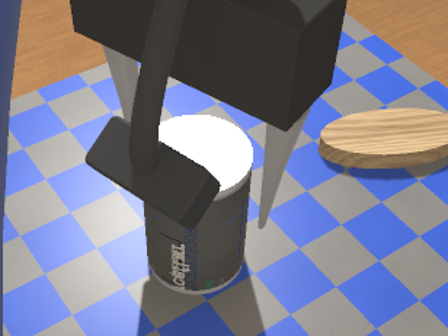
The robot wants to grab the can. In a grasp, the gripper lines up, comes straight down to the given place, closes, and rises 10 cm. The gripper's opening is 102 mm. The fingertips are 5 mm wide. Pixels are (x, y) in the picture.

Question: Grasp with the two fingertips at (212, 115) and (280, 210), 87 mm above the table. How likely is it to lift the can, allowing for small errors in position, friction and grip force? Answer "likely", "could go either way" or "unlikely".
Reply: unlikely
